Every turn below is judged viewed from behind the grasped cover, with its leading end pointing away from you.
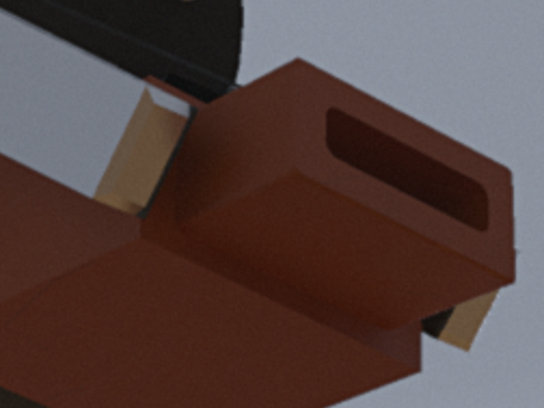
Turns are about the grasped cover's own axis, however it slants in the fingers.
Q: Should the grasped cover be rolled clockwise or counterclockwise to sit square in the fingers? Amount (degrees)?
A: clockwise, 4°
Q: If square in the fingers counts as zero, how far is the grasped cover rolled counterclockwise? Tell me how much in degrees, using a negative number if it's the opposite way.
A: 4
